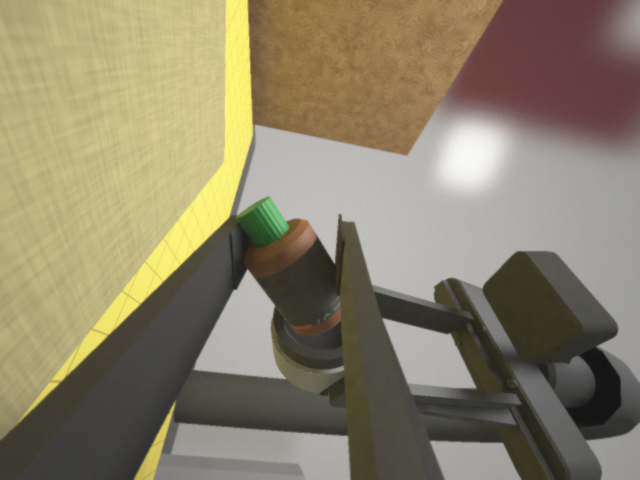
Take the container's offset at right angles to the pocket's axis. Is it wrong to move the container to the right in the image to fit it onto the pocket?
Yes
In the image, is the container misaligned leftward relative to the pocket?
No
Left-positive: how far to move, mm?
0.7 mm
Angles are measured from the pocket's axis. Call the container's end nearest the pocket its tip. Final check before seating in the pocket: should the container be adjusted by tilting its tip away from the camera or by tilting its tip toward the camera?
It should be adjusted by tilting its tip 15° away from the camera.
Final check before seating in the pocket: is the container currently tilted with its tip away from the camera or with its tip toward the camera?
It is tilted with its tip 15° toward the camera.
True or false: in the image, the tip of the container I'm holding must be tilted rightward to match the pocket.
False
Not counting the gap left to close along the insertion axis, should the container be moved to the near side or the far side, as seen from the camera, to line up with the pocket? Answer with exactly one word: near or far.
far
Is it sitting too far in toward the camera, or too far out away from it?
Too far in toward the camera
